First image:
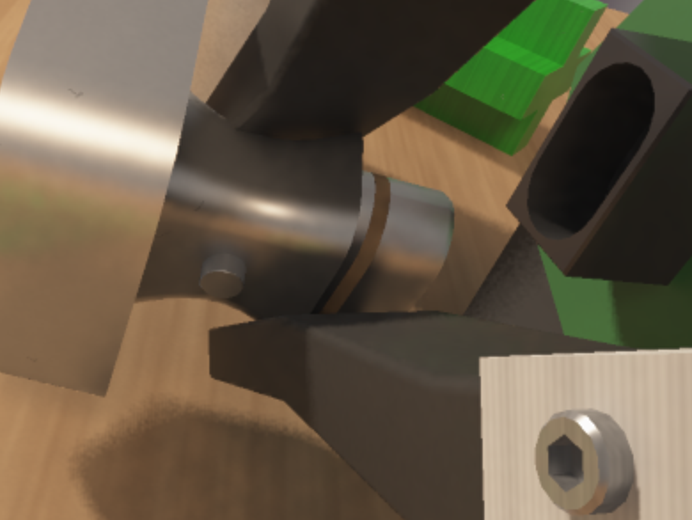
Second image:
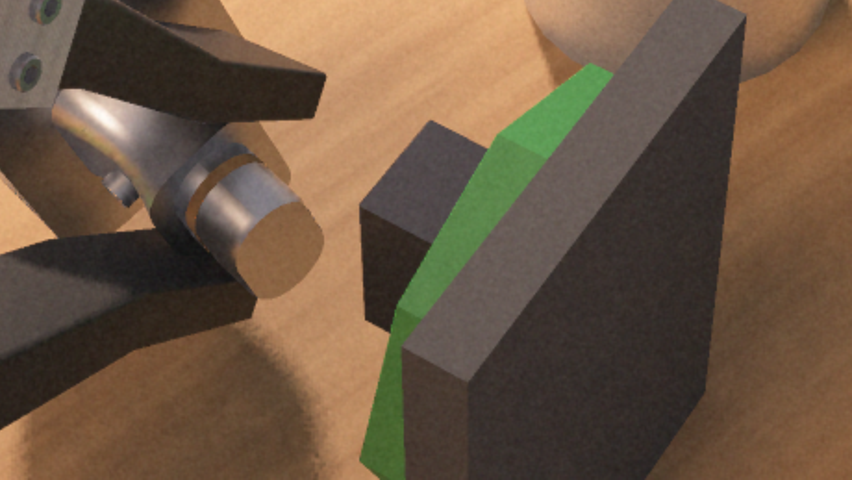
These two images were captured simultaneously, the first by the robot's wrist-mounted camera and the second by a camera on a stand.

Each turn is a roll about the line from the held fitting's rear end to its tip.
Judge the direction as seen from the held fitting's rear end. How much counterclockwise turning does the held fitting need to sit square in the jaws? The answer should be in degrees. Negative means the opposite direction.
-30.7
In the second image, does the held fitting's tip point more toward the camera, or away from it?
toward
